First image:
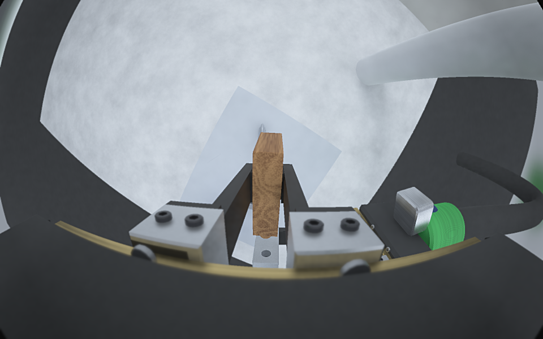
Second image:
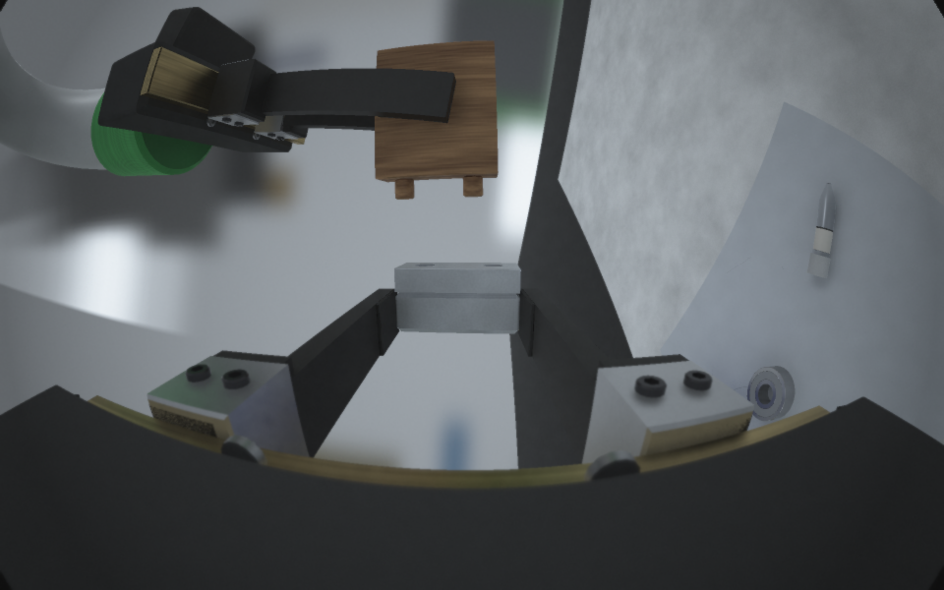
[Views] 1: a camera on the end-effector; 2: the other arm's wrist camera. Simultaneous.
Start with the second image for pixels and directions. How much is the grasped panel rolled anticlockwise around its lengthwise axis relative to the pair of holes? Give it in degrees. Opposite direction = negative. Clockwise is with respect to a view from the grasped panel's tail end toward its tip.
0
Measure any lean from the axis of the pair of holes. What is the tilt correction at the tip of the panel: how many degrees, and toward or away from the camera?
2° toward the camera
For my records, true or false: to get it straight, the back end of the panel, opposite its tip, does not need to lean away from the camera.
False
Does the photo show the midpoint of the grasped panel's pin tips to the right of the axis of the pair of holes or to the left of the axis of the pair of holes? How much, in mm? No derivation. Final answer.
left, 7.3 mm
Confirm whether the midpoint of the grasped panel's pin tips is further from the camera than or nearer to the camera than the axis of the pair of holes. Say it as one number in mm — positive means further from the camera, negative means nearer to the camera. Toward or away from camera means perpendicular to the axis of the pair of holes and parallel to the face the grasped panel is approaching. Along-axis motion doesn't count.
0.7
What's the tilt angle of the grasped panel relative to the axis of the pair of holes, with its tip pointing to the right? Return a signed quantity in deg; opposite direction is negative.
1
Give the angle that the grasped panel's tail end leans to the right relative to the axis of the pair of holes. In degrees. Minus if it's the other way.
-1
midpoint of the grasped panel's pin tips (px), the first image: (266, 223)
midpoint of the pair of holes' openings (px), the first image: (266, 242)
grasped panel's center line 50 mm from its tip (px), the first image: (269, 156)
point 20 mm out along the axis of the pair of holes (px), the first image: (266, 223)
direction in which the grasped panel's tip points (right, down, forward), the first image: [-0.04, 0.92, 0.38]
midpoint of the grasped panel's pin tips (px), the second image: (438, 197)
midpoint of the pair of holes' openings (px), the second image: (458, 265)
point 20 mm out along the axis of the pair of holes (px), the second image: (458, 211)
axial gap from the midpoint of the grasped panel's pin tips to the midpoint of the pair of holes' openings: 25.3 mm
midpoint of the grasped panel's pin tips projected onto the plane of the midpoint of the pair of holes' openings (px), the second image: (439, 265)
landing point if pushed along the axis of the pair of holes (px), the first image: (266, 248)
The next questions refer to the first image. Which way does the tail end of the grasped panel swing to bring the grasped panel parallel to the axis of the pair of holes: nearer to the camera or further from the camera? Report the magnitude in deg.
further, 1 deg
